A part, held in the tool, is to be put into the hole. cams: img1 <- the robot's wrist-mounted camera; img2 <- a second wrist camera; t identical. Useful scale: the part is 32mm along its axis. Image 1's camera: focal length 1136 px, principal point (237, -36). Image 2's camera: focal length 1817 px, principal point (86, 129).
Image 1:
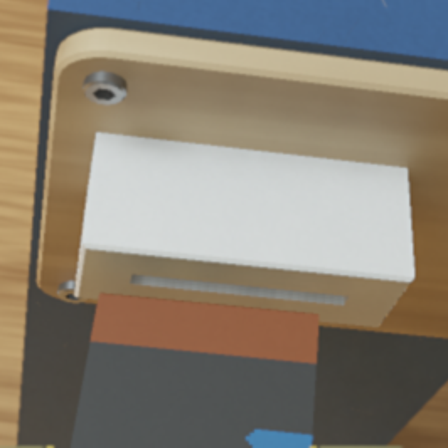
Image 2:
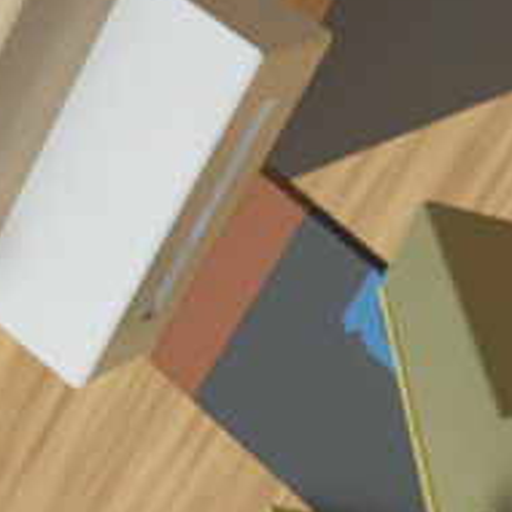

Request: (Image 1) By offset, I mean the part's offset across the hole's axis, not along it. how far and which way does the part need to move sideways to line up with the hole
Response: 3.3 mm right
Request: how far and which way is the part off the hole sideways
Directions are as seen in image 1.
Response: 3.3 mm left
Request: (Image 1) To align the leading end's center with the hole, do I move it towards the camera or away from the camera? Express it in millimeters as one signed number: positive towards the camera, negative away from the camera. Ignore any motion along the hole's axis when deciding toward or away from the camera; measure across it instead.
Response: -1.5
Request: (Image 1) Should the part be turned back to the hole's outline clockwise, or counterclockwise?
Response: clockwise
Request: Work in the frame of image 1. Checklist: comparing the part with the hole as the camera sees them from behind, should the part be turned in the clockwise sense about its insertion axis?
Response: Yes
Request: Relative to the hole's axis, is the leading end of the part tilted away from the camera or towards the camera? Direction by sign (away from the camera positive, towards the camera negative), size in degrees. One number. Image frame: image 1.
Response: 1
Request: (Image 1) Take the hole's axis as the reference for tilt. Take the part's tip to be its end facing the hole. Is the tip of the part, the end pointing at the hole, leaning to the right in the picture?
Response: Yes
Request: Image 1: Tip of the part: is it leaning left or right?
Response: Right.
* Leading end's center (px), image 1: (208, 306)
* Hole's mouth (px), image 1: (239, 290)
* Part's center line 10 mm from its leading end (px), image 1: (197, 398)
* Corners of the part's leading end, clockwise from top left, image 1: (99, 291), (319, 313), (318, 320), (101, 299)
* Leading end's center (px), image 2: (206, 265)
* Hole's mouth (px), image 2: (206, 214)
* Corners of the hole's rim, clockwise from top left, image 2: (262, 103), (275, 99), (154, 317), (139, 324)
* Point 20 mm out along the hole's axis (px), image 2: (387, 351)
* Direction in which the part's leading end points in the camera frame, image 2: [-0.71, -0.62, 0.34]
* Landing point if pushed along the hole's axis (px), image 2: (183, 248)
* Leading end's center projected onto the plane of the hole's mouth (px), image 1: (210, 283)
